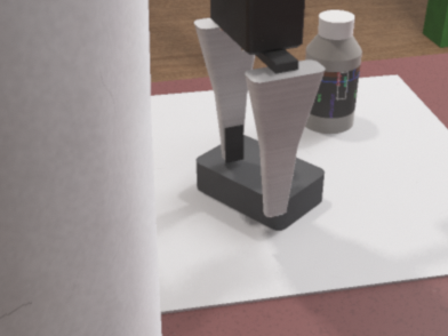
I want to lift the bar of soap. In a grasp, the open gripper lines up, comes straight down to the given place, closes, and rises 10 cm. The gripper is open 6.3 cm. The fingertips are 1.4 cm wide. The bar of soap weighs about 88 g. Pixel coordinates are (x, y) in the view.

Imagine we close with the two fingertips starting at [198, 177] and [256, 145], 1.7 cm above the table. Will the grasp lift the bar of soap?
Yes
